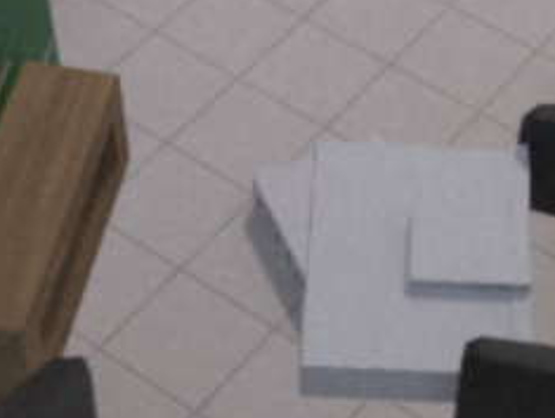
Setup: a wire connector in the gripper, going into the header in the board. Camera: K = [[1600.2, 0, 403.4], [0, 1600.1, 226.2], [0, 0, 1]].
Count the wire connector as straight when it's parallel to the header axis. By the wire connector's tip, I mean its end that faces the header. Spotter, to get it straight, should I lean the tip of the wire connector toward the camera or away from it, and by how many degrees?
Away from the camera, 4°
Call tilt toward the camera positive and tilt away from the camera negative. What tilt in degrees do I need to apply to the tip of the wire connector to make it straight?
-4°
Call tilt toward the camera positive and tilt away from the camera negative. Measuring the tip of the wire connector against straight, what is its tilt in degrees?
+4°
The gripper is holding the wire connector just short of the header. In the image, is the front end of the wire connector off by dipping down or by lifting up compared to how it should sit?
down
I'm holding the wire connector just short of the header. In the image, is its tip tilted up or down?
Down
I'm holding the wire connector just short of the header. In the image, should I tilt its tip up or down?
Up
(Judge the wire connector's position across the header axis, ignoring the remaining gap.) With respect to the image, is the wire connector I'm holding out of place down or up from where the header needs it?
up
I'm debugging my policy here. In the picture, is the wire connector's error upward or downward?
Upward
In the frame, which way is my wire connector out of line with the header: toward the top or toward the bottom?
top
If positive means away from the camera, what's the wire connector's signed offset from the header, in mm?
+2.0 mm
